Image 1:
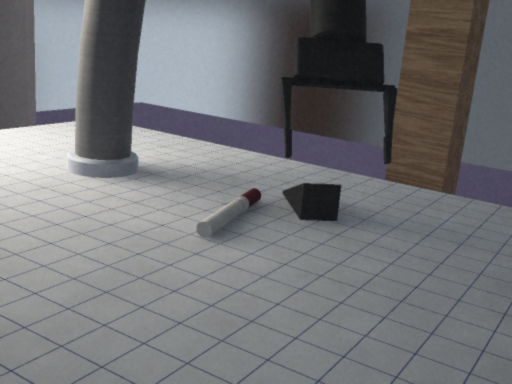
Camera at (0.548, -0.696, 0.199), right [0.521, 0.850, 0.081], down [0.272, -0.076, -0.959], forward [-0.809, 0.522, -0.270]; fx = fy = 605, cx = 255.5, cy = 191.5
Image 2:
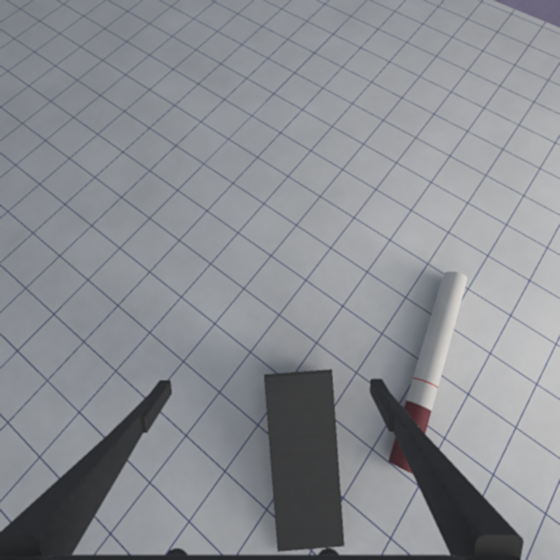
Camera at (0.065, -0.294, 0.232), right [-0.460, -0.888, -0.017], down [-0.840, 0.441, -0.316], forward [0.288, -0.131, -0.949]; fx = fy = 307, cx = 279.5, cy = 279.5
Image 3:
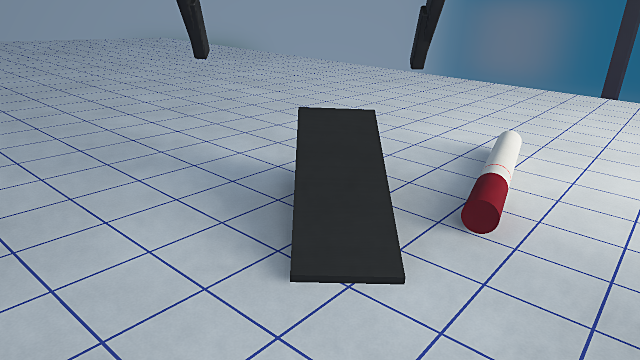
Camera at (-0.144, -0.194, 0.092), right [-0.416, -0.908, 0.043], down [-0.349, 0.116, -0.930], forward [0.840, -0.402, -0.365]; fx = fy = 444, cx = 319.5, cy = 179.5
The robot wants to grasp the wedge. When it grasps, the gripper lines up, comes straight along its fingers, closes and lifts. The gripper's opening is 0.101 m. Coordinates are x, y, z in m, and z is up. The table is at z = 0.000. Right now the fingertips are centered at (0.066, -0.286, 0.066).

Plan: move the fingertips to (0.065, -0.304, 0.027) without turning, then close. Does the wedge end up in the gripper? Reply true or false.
true
